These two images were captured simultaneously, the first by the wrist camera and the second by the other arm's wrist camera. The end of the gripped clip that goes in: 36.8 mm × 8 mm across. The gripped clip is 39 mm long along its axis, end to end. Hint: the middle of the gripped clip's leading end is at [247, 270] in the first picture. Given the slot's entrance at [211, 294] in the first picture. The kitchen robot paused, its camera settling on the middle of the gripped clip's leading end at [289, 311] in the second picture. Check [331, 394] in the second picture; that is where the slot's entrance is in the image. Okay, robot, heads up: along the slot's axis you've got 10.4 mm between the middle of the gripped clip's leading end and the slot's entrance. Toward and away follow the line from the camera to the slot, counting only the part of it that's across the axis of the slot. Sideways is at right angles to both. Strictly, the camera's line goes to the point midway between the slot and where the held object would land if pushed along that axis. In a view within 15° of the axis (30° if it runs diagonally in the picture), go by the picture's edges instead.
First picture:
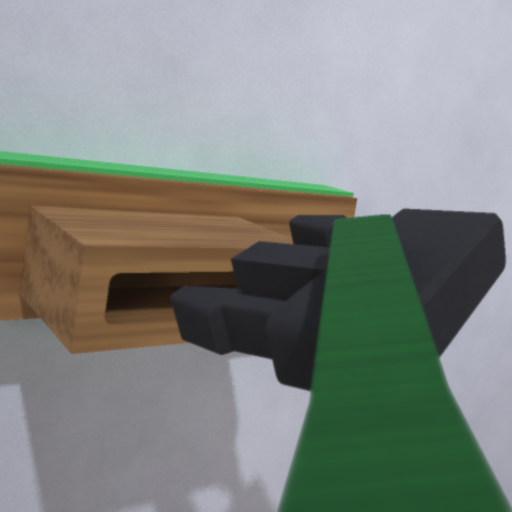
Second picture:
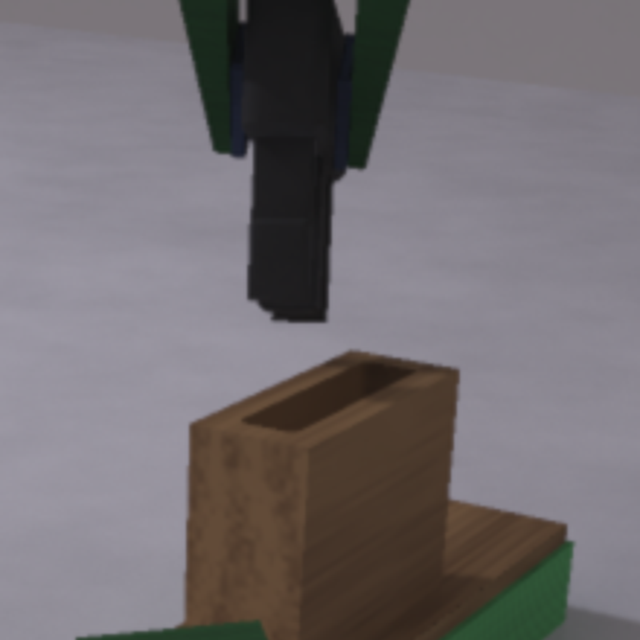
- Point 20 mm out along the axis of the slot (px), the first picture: [270, 331]
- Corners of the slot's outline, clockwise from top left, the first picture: [110, 273], [298, 270], [291, 312], [103, 325]
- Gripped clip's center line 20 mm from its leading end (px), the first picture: [346, 283]
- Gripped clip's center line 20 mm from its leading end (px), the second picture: [296, 162]
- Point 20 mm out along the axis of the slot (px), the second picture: [340, 249]
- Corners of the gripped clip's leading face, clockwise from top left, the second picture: [246, 298], [307, 299], [327, 323], [273, 321]
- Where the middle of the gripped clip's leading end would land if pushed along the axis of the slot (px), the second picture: [285, 385]
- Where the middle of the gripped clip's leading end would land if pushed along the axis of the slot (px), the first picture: [218, 255]
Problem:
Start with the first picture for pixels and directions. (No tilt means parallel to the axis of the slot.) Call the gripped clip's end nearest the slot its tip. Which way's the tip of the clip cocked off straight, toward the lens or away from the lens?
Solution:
Toward
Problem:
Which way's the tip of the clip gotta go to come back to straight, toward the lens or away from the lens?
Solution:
Away
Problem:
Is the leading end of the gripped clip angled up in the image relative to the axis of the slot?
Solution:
No
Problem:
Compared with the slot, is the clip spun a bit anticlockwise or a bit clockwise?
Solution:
anticlockwise
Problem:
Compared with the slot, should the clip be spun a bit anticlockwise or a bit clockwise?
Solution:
clockwise
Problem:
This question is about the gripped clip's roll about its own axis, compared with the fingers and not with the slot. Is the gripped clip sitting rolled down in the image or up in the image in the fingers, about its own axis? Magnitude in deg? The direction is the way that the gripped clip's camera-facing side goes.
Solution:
1° up
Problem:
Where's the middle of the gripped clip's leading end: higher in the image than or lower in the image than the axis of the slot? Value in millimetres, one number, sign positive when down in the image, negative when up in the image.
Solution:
-7
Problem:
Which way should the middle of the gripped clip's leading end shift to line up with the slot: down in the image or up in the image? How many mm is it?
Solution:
7 mm down
